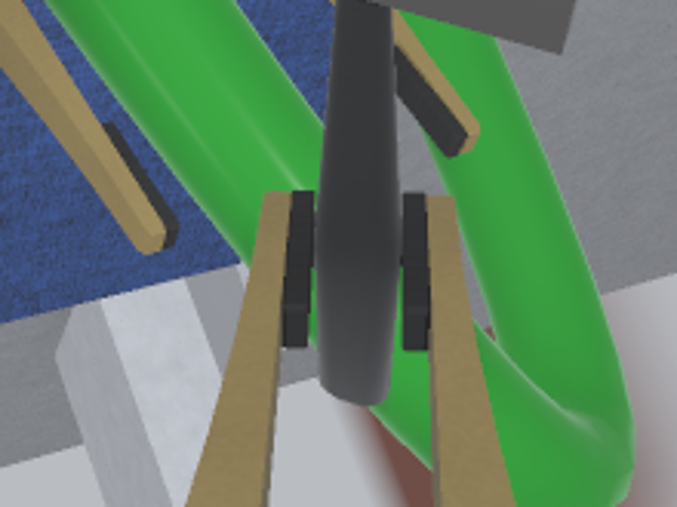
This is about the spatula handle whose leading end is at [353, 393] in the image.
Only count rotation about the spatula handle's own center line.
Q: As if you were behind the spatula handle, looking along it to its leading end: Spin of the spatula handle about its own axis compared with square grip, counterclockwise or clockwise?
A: Clockwise
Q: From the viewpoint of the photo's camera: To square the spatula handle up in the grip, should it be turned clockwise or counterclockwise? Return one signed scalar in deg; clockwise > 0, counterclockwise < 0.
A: -17.5
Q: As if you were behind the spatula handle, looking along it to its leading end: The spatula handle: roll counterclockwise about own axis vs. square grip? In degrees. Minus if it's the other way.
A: -17.5
